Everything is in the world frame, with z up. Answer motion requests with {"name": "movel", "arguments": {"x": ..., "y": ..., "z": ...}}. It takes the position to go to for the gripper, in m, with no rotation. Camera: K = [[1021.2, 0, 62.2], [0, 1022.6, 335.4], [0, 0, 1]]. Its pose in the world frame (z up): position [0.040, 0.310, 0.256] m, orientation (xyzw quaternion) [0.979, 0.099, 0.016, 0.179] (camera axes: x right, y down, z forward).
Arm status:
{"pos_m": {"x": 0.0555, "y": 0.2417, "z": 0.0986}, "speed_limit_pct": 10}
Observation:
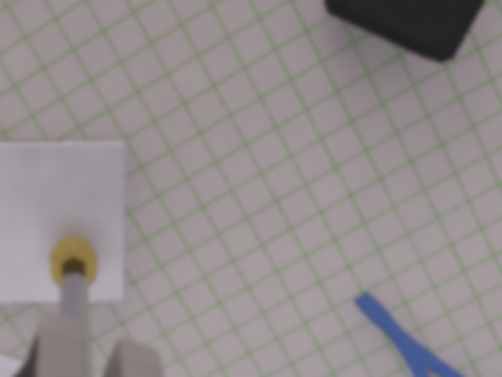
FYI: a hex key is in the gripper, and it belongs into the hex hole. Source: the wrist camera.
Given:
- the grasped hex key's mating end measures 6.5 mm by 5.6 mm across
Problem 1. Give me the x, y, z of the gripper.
{"x": 0.0555, "y": 0.2417, "z": 0.0986}
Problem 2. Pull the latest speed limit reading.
10%
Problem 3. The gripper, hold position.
{"name": "movel", "arguments": {"x": 0.0555, "y": 0.2417, "z": 0.0986}}
